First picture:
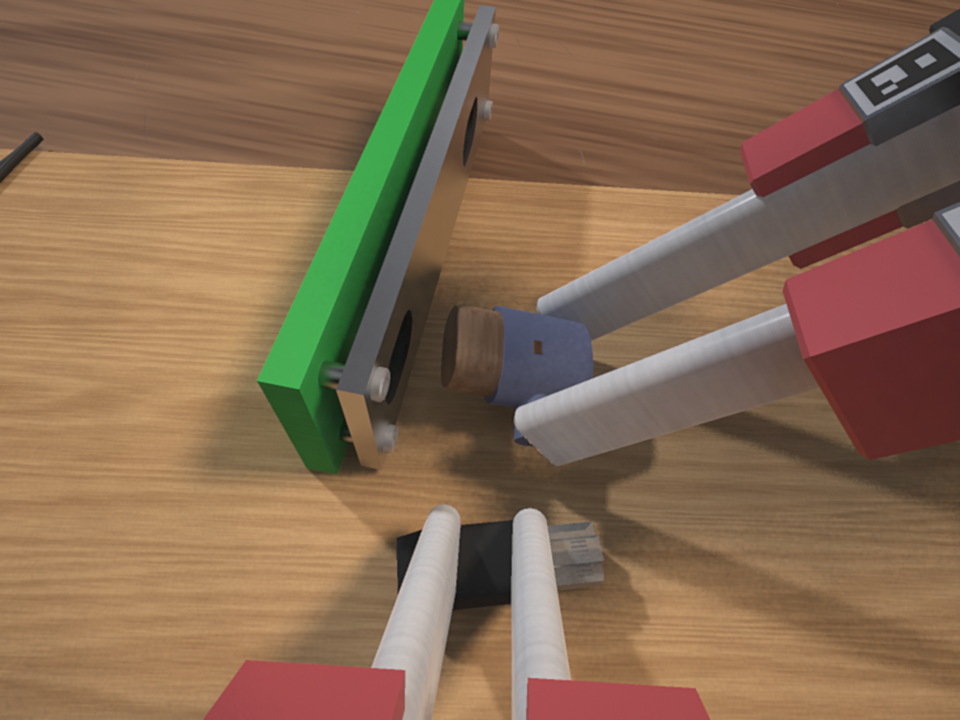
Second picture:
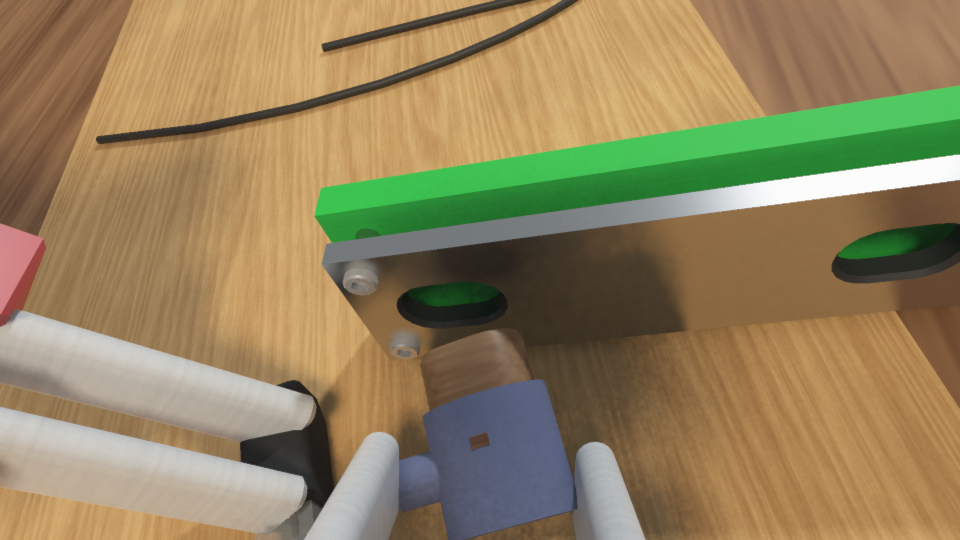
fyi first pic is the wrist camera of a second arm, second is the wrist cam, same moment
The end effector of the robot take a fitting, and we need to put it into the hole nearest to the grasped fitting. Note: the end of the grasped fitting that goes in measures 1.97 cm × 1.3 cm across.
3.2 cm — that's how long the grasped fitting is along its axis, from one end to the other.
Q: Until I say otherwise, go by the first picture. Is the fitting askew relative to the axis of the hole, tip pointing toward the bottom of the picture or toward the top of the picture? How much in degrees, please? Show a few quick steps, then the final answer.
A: Tip at (449, 346)
30 mm back along its center line: (571, 367)
If it were straight, that would be at (585, 371)
The difference has a component of 2.7 px toward the top of the picture
At about 4.41 px/mm, that's 2.7 / 4.41 = 0.6 mm
Its tail end leans asin(0.6 / 30) = 1° that way, so its tip points toward the bottom of the picture
Final answer: down, 1°

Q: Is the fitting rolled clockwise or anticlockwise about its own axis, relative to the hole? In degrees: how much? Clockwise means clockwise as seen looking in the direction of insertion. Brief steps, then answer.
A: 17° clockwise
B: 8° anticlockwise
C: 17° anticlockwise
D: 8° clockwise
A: Across its tip, its midline runs from (447, 385) to (451, 308)
Matched to the hole, that would run from (449, 383) to (450, 311)
So it's rolled about 8° anticlockwise
Final answer: B

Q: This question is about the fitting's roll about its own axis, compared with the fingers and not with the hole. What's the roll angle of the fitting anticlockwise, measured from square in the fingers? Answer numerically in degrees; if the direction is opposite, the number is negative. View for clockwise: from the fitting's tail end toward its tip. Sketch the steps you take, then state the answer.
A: Across its tip, its midline runs from (447, 385) to (451, 308)
Square in the fingers, that would run from (451, 379) to (448, 315)
So it's rolled about 18° anticlockwise
Final answer: 18

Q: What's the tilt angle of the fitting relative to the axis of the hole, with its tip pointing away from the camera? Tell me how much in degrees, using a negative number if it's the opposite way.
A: -21

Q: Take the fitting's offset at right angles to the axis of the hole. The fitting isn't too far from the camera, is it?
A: Yes, it is.

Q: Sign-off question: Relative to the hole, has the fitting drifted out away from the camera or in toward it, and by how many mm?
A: Out away from the camera, 1.3 mm

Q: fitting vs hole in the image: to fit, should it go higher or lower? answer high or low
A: low

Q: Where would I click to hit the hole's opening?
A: (399, 356)

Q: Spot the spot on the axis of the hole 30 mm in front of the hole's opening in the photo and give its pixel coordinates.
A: (535, 382)

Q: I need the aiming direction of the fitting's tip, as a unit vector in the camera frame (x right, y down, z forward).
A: [-0.94, -0.16, -0.31]

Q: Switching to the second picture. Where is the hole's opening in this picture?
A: (451, 306)

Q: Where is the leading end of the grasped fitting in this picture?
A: (469, 346)

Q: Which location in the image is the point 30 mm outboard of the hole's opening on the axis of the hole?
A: (442, 455)

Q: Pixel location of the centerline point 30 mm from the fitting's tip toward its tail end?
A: (511, 516)

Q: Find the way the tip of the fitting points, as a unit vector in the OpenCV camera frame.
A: [-0.24, -0.89, 0.38]

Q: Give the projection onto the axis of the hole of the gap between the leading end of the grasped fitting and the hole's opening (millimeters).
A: 10.2 mm

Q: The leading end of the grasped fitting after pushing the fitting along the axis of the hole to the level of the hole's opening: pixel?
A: (471, 300)

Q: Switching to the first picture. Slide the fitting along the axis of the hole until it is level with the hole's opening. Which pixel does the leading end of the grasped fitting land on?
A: (404, 337)

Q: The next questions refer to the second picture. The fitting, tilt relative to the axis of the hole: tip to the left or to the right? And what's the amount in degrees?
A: left, 16°

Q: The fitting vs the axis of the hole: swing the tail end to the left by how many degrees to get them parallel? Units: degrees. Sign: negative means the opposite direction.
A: 16

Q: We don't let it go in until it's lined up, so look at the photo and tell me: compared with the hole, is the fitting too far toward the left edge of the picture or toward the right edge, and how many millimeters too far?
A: Toward the right edge, 3.8 mm

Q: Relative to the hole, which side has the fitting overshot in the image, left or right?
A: Right
